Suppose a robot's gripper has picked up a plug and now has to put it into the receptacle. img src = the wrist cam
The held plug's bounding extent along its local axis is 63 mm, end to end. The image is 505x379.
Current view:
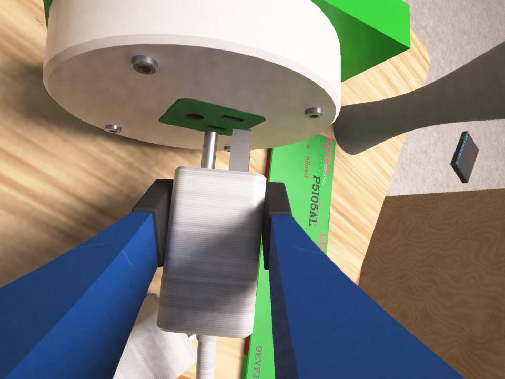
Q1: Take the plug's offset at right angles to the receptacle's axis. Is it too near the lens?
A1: No
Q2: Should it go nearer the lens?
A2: Yes
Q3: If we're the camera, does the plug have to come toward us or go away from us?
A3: toward us
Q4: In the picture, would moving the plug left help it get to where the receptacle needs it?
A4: Yes
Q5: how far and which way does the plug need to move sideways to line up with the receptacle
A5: 6.1 mm left
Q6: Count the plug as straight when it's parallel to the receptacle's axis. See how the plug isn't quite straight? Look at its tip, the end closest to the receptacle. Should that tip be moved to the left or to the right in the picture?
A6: Left
